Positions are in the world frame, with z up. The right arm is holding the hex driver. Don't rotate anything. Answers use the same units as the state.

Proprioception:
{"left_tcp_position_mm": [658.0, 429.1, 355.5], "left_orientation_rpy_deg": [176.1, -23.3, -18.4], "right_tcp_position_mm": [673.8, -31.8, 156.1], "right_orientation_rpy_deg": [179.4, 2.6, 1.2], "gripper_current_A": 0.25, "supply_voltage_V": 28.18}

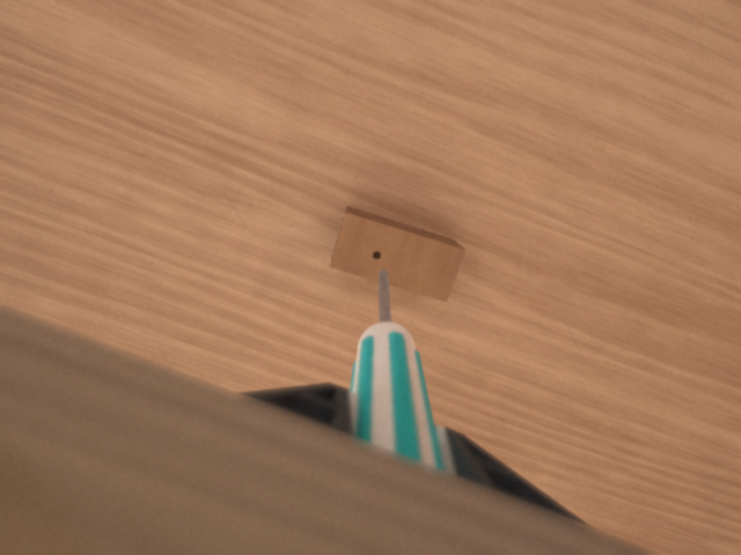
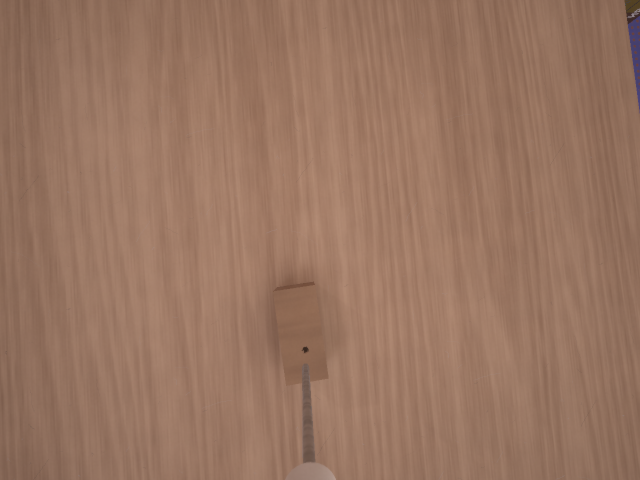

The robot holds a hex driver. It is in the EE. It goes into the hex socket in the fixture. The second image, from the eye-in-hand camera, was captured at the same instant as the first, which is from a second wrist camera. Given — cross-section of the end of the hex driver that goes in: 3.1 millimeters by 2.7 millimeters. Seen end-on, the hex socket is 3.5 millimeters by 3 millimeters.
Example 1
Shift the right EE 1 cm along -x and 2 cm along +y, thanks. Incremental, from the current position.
[-10.0, 20.0, 0.0]
